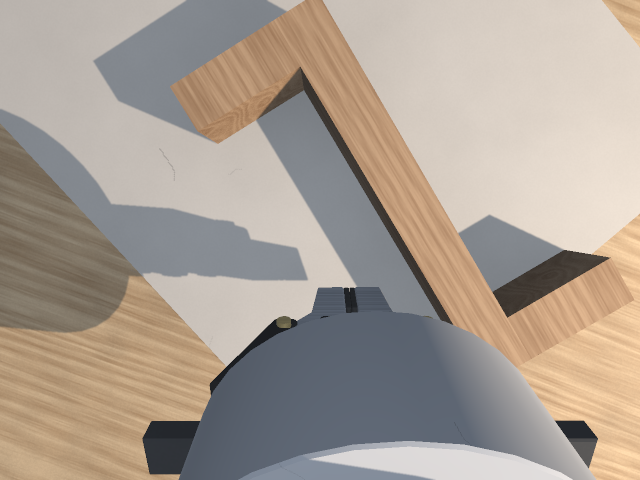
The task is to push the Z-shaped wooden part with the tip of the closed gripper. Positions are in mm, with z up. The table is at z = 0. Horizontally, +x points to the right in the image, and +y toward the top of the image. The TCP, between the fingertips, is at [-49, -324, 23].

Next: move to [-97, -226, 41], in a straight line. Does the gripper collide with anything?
No

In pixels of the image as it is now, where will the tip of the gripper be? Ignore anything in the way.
[202, 13]

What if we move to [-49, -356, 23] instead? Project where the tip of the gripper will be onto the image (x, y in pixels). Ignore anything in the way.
[348, 383]

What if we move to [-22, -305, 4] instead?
[407, 247]

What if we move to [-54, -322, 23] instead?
[335, 295]
